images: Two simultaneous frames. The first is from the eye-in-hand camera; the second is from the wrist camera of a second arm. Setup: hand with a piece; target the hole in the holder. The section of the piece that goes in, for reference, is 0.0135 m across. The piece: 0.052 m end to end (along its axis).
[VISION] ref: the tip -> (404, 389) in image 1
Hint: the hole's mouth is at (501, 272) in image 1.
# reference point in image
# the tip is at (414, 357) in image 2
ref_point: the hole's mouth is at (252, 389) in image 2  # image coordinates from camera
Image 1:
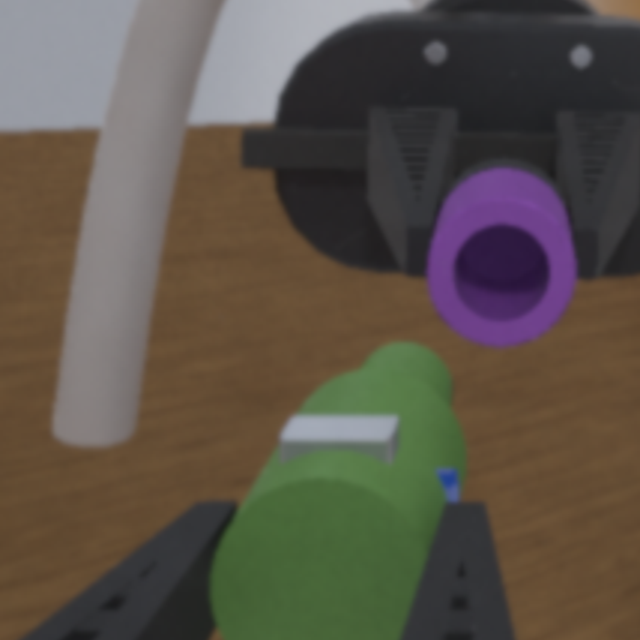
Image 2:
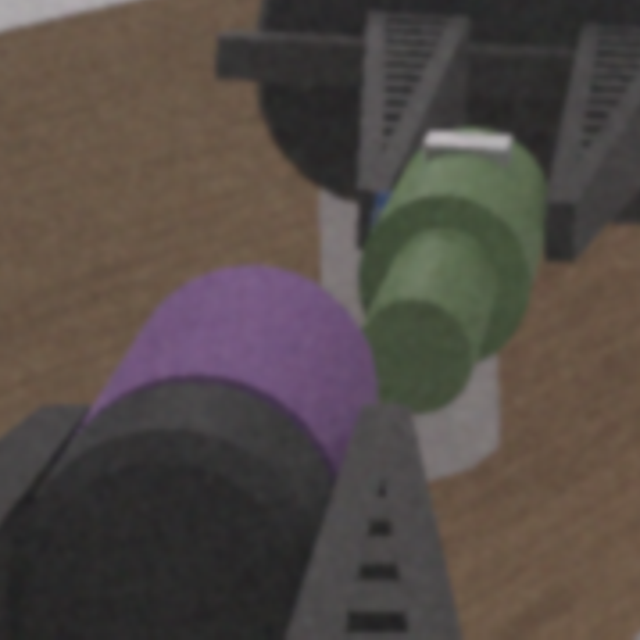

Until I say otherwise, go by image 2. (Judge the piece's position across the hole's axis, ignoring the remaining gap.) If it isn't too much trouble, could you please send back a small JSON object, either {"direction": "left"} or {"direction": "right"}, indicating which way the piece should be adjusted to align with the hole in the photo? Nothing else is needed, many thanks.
{"direction": "left"}

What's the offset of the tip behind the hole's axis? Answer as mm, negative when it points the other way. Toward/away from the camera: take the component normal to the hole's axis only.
4.4

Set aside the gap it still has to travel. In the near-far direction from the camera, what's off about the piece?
It's too far from the camera.

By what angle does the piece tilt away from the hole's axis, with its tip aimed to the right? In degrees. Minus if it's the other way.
-4.1
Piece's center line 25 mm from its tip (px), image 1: (372, 468)
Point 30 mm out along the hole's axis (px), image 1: (499, 334)
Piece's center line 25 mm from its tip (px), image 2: (446, 274)
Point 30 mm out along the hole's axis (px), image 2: (303, 270)
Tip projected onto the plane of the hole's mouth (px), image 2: (387, 481)
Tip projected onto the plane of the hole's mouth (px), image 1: (419, 326)

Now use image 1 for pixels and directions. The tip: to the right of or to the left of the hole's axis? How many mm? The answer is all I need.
11.7 mm left

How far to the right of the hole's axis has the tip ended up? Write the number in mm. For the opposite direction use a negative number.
-11.7
